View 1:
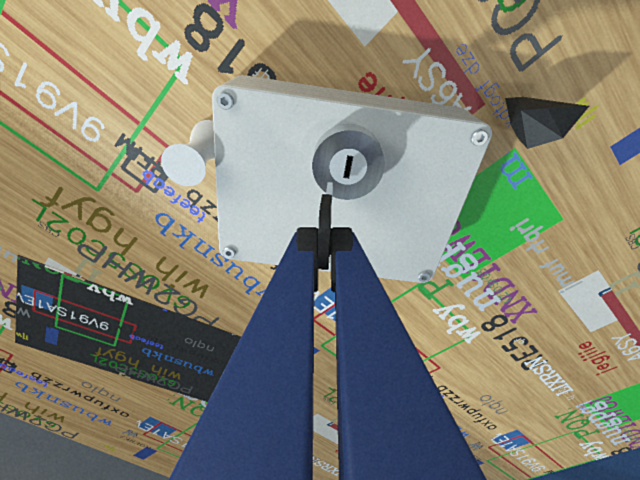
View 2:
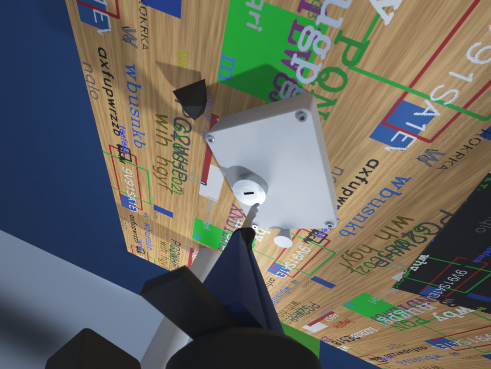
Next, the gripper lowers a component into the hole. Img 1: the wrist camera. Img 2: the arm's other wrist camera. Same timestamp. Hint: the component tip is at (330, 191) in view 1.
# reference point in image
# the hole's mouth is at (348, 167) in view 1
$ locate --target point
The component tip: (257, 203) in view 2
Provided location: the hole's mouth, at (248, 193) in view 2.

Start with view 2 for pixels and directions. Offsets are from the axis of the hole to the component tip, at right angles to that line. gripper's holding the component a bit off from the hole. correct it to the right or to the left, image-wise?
to the left

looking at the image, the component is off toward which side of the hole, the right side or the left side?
the right side

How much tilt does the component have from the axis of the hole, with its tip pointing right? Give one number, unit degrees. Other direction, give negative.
2

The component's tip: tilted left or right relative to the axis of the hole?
right

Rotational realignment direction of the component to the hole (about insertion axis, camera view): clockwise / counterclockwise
clockwise

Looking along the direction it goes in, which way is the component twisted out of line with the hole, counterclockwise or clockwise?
It's twisted 7° counterclockwise out of line.

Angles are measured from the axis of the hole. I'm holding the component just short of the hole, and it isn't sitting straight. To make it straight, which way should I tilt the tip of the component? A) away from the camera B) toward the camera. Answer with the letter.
A

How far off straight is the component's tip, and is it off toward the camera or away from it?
5°, toward the camera
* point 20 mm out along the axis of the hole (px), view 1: (350, 187)
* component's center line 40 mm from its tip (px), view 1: (324, 237)
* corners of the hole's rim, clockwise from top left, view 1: (347, 154), (353, 155), (349, 178), (342, 177)
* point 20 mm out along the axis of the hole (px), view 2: (241, 209)
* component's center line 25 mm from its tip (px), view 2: (246, 227)
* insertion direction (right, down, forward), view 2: [0.31, -0.63, 0.71]
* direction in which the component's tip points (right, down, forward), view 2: [0.37, -0.67, 0.64]
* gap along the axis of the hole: 6.9 mm
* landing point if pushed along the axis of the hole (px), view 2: (260, 197)
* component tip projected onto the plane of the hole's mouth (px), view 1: (330, 184)

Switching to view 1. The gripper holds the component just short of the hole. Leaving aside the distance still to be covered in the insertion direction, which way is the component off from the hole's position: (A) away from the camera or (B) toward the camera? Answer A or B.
A

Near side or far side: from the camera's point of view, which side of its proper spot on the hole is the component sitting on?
Far side
